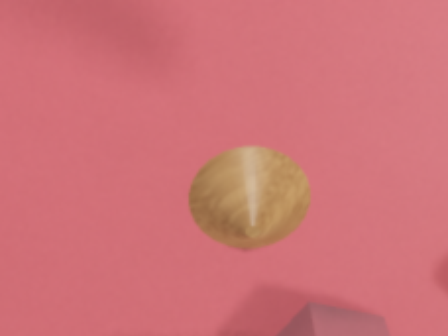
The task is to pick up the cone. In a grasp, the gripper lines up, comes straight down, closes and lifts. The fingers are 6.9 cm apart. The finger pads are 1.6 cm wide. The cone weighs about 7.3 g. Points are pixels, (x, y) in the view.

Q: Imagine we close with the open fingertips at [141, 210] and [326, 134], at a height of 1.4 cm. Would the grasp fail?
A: Yes.
